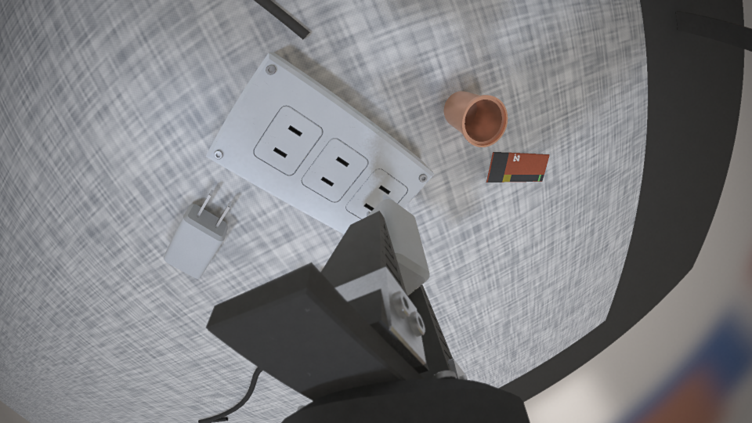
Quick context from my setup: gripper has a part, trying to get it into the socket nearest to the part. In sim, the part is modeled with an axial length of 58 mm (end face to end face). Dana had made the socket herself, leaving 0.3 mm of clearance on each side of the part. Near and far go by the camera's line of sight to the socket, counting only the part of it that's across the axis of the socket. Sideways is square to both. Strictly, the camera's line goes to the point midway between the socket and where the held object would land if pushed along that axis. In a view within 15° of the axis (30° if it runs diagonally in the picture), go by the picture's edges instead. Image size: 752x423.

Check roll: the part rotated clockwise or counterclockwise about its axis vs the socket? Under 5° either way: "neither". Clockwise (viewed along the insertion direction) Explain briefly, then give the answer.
Across its leading end, its midline runs from (371, 215) to (389, 196)
Matched to the socket, that would run from (371, 215) to (389, 196)
So it's rolled about 0°
Final answer: neither

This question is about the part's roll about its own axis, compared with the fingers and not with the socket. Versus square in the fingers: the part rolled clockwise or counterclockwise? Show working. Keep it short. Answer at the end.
Across its leading end, its midline runs from (371, 215) to (389, 196)
Square in the fingers, that would run from (368, 212) to (392, 200)
So it's rolled about 22° counterclockwise
Final answer: Counterclockwise

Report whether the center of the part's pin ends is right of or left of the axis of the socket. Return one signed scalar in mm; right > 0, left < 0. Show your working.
Leading end at (380, 206), socket at (377, 198)
Gap along the axis ≈ 7.8 mm
Pushed straight in, it lands at (376, 199)
Its miss has a component of 0.5 px left
Scale that way ≈ 1.89 px/mm
Offset = 0.5 / 1.89 = 0.3 mm
Final answer: -0.3
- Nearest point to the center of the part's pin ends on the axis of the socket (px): (380, 206)
